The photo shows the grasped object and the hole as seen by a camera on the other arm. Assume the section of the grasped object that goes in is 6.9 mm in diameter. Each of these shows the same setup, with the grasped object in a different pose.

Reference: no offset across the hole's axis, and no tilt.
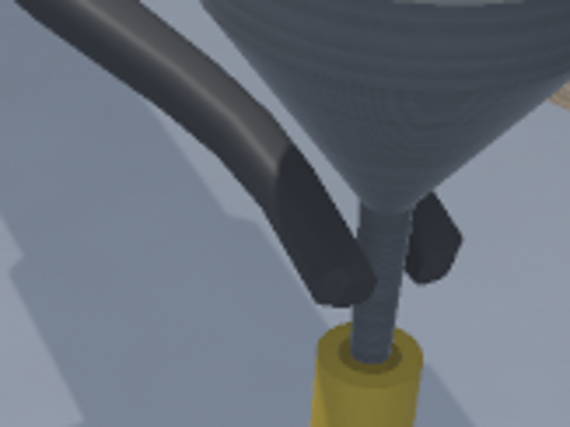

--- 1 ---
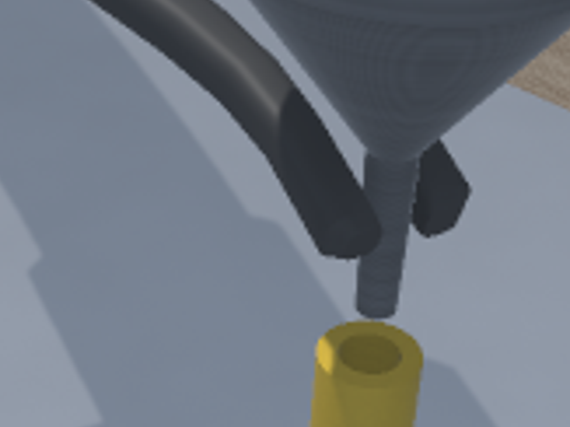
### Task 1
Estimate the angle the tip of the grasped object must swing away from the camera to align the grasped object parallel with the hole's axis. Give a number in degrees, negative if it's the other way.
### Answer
0
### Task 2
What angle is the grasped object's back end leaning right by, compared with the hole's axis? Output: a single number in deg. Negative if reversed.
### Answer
0
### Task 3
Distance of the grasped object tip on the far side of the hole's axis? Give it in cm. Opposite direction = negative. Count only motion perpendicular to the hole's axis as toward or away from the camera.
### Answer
0.05
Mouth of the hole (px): (369, 353)

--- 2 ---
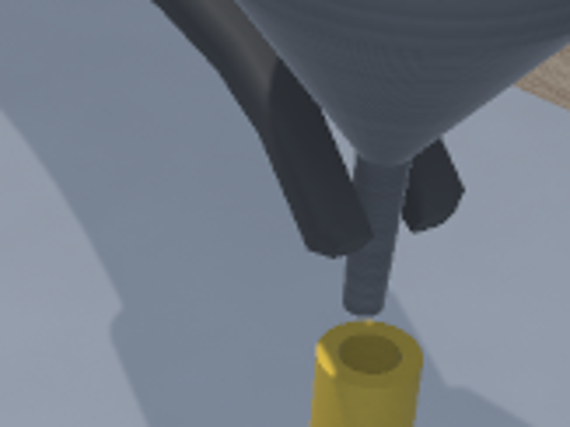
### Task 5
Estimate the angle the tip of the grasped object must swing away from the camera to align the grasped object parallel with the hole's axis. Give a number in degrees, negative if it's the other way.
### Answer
-3
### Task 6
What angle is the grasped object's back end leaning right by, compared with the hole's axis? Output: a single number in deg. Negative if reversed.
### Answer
1
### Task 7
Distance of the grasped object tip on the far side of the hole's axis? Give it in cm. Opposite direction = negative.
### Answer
-0.11
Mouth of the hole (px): (369, 353)

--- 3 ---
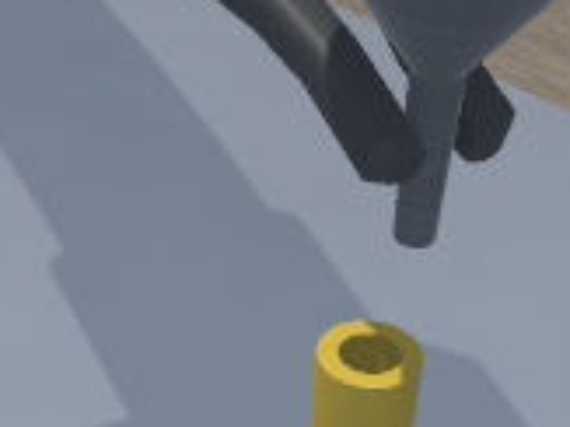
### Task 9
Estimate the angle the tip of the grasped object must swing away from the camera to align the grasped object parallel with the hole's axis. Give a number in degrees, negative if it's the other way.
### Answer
-1
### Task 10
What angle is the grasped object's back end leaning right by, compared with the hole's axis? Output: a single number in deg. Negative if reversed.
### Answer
1
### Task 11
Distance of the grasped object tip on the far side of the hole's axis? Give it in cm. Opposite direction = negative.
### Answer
0.17
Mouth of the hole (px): (369, 353)

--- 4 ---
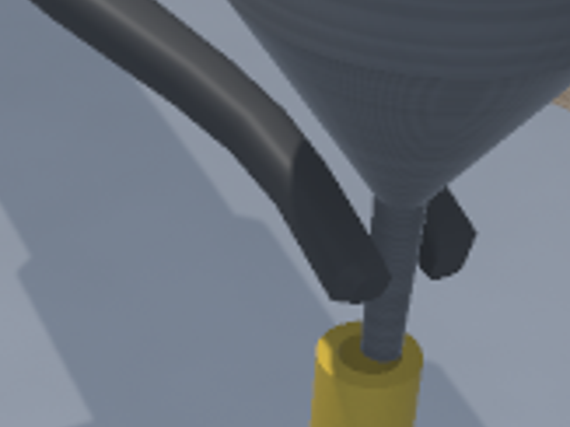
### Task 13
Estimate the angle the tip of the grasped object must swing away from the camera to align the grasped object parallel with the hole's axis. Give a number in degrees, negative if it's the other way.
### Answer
2
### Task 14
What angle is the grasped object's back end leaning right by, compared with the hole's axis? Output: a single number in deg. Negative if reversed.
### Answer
1
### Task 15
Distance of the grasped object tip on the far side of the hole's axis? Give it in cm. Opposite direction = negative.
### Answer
0.10
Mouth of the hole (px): (369, 353)
